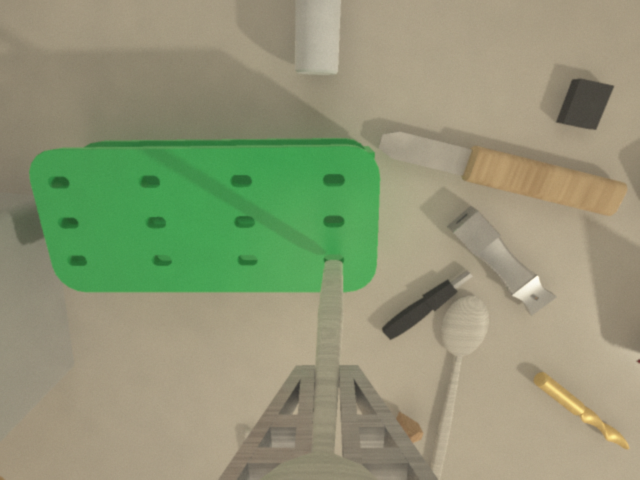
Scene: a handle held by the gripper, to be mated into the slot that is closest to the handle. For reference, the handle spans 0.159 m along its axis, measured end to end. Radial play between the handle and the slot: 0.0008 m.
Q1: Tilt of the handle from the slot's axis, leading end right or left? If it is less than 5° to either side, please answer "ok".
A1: ok
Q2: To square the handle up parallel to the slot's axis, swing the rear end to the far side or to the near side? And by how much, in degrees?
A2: Far side, 7.1°
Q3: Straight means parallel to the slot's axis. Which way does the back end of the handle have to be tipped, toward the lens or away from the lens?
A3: Away from the lens
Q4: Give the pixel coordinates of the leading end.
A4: (333, 262)
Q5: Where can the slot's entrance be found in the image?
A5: (333, 259)
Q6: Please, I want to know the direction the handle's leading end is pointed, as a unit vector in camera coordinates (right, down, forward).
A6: [0.05, -0.21, 0.98]
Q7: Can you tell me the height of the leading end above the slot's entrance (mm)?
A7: 4 mm
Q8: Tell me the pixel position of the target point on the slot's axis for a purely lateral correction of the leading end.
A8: (333, 262)
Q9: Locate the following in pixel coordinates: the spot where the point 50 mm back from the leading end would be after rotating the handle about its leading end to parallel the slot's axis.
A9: (335, 319)
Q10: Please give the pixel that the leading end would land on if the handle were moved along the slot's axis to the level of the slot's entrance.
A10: (333, 259)
